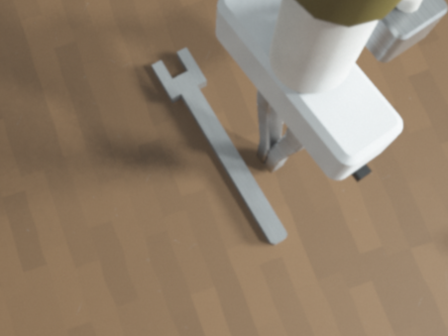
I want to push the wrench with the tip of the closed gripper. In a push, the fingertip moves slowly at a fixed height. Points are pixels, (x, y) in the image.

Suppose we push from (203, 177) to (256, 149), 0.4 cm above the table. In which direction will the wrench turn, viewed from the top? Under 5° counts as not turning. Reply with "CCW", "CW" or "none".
CCW
